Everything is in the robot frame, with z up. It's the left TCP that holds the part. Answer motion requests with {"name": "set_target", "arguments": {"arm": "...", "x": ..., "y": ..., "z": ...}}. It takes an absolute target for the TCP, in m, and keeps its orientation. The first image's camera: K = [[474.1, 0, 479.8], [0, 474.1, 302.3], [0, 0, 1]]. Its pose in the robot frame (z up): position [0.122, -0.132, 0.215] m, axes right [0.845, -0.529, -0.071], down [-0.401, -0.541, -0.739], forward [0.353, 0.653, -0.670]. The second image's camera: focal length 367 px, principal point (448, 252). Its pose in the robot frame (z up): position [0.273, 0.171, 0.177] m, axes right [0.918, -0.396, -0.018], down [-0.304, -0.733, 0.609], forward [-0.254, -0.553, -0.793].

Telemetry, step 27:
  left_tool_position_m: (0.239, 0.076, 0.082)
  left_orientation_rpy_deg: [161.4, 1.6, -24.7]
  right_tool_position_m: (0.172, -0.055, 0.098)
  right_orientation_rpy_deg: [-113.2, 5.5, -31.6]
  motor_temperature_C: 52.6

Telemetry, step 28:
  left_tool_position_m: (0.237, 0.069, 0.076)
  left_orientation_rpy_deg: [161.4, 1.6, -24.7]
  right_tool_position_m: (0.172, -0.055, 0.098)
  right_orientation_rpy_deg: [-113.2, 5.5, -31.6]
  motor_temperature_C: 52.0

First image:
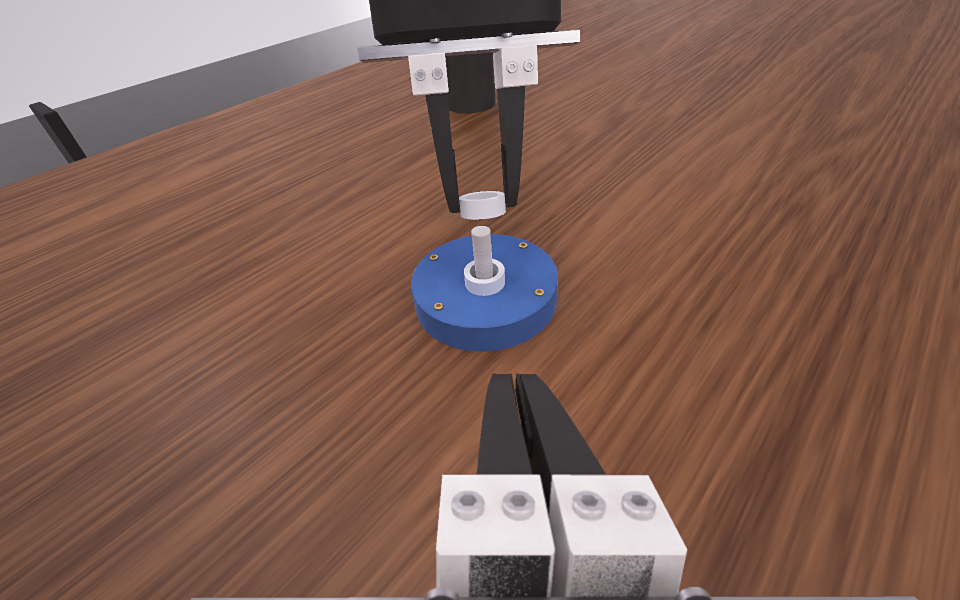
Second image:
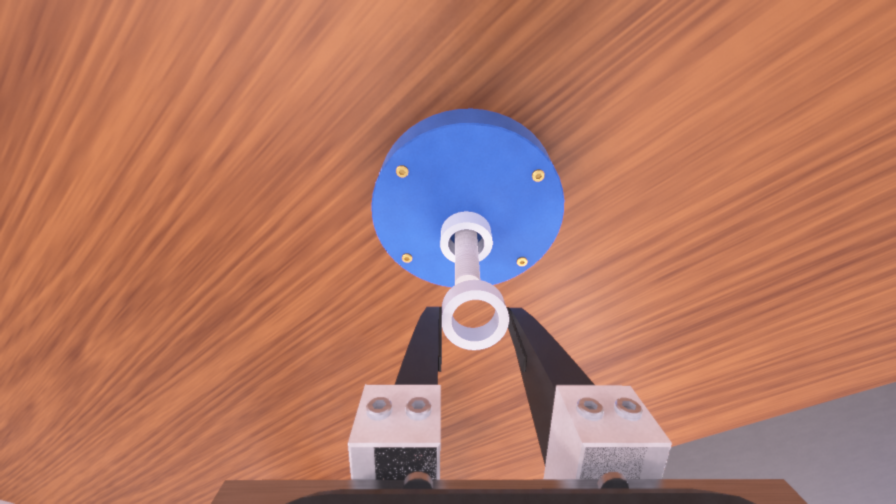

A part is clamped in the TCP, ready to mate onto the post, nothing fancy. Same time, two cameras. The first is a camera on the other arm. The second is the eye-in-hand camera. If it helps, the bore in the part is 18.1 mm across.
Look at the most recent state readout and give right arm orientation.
[-113.2, 5.5, -31.6]
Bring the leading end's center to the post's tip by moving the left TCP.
{"name": "set_target", "arguments": {"arm": "left", "x": 0.236, "y": 0.071, "z": 0.064}}
